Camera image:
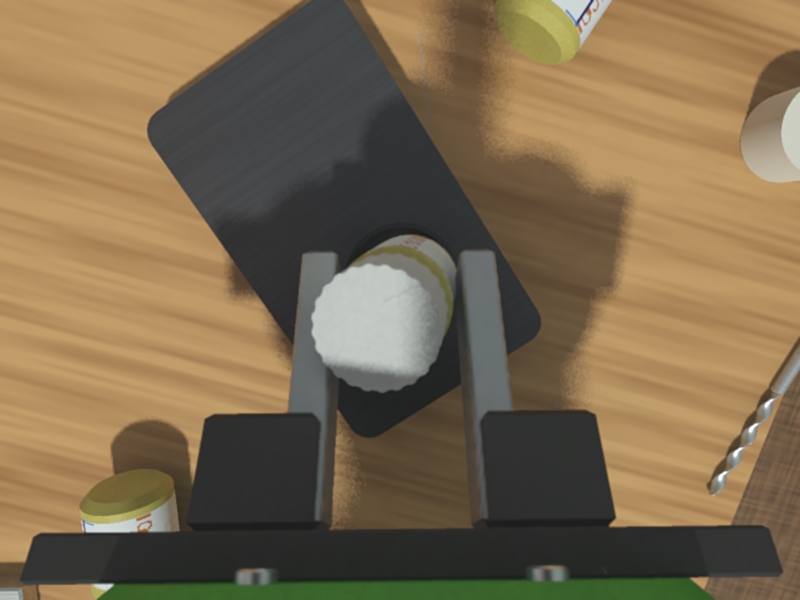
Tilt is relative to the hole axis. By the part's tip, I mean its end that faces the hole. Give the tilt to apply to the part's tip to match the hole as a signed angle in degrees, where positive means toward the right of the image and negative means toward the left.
-10°
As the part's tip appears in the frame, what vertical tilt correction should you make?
Tip tilted down
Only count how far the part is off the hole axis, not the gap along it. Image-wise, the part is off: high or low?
High
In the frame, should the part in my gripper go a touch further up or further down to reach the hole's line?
down
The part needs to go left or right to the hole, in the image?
Left
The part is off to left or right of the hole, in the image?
Right
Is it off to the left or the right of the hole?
right
